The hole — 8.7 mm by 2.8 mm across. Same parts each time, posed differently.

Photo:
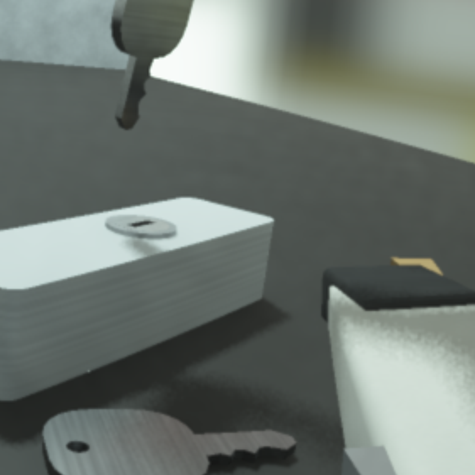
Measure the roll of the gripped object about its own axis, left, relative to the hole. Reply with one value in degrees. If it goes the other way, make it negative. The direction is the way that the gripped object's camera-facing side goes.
0.0

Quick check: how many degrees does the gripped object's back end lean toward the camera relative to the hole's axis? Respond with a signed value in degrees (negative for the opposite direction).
+5.4
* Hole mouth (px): (141,223)
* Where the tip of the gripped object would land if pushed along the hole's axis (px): (115,216)

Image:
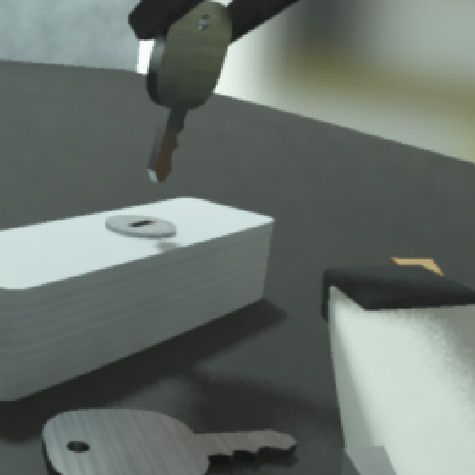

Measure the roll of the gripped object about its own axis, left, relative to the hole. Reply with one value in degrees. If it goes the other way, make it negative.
0.0

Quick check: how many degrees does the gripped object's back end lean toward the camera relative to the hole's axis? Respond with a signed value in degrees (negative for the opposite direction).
+4.2

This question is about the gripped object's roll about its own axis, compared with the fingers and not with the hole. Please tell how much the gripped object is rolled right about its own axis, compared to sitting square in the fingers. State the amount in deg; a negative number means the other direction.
-0.1
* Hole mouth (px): (141,223)
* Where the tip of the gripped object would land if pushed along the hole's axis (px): (152,227)

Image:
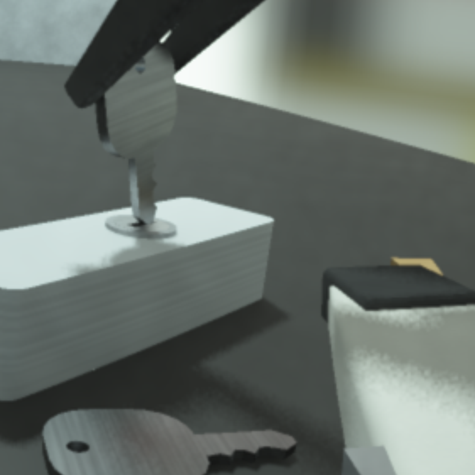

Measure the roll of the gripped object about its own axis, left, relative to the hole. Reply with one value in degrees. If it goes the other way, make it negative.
0.0

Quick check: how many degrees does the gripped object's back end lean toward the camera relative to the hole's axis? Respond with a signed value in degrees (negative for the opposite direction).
+9.0

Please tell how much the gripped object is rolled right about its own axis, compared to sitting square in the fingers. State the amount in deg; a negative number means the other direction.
0.0
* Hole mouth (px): (141,223)
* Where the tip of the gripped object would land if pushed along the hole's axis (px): (146,224)

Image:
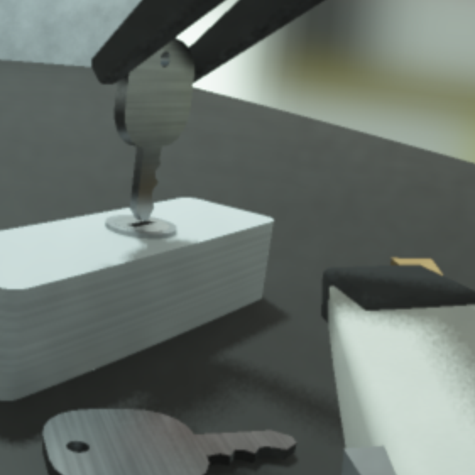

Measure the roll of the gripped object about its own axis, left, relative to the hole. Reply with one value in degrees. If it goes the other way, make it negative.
0.0

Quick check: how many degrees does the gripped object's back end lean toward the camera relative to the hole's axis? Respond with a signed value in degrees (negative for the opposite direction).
0.0

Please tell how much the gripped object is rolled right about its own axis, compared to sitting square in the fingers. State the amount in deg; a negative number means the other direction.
0.0
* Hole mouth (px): (141,223)
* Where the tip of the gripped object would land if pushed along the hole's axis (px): (141,223)

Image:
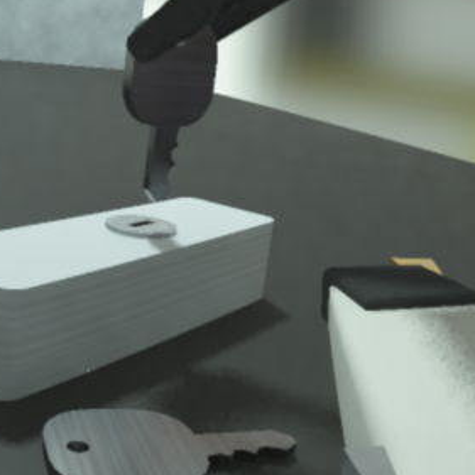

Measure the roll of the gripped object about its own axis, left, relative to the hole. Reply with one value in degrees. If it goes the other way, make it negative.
+12.8

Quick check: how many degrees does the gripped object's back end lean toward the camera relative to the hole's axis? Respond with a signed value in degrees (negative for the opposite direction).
+0.2

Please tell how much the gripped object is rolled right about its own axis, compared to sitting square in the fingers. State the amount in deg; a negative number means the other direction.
-29.7
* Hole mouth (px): (141,223)
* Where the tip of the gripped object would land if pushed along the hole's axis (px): (153,227)

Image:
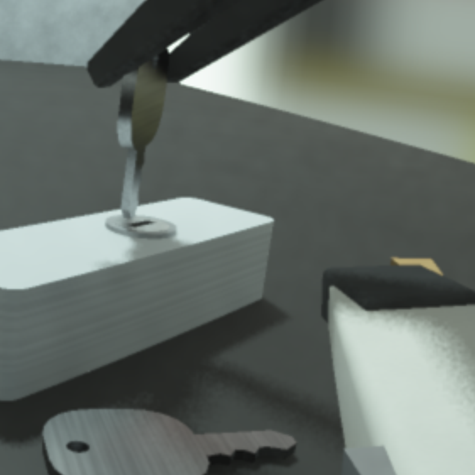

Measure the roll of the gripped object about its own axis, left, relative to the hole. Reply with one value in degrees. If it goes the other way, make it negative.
-20.1

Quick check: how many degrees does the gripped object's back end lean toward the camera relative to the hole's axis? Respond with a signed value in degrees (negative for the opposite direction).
+4.2

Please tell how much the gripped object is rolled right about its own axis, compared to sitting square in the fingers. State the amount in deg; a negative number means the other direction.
+20.1
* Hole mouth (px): (141,223)
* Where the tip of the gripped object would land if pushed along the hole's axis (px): (128,220)

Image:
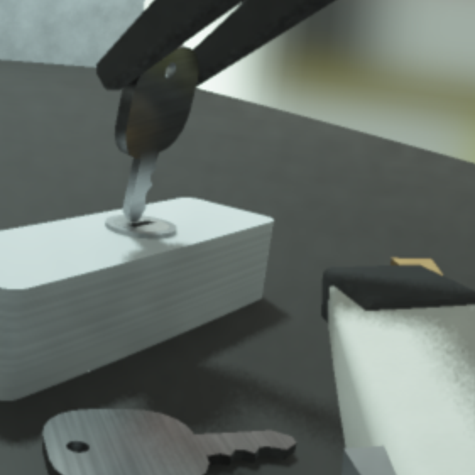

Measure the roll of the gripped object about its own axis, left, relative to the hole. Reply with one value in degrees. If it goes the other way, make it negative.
-2.9

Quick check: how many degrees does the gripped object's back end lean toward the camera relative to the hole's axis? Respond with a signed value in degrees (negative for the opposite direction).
+12.9

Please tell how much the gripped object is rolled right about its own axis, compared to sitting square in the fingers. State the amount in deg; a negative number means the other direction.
+0.8
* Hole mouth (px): (141,223)
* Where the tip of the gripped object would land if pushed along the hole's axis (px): (132,221)

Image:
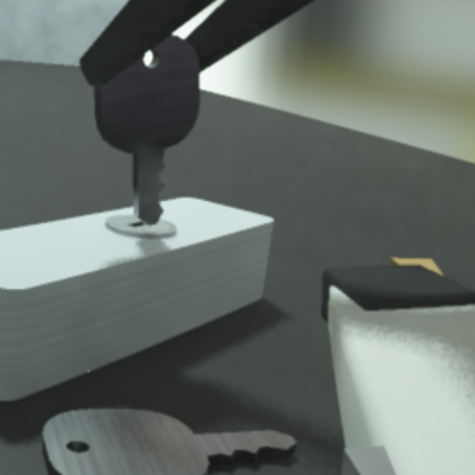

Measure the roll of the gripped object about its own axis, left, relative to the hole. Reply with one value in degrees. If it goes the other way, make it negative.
+19.4

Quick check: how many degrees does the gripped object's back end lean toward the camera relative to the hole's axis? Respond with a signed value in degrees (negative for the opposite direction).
+7.1

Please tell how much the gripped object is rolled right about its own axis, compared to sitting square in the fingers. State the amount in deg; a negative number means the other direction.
-19.5
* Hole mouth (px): (141,223)
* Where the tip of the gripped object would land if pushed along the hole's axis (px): (149,232)
